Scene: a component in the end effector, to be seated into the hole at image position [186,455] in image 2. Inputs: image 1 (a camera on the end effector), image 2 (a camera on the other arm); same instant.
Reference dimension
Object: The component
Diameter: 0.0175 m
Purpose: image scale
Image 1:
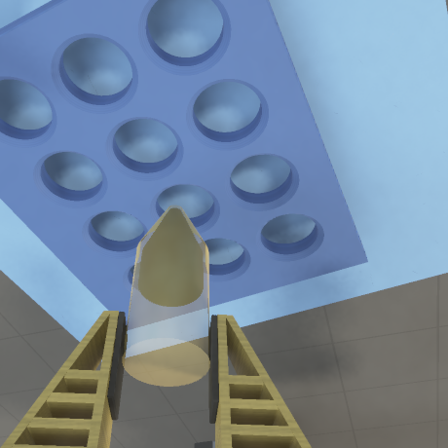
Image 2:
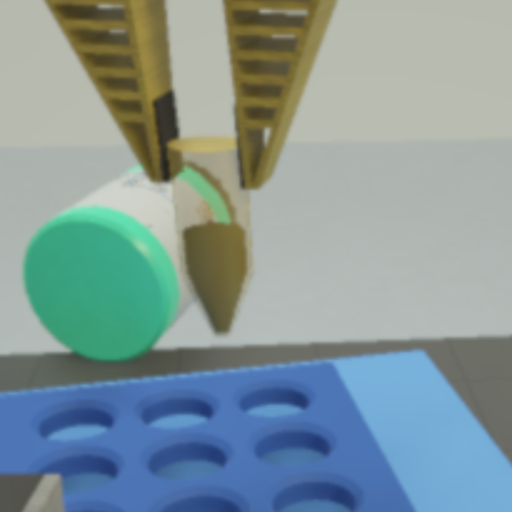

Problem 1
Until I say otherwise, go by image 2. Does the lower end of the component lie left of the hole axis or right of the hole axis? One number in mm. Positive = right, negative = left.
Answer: 12.2

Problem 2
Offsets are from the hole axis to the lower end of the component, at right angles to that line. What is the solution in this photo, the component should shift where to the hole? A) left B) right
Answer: A
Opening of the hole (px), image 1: [144, 150]
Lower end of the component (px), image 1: [175, 211]
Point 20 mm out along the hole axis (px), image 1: [138, 190]
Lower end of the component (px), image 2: [222, 334]
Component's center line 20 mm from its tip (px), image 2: [216, 255]
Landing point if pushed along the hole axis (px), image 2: [232, 451]
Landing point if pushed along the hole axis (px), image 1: [179, 139]

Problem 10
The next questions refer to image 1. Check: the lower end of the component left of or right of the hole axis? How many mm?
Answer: 10.6 mm right

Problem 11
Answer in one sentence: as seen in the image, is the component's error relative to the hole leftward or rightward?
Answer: Its error is rightward.
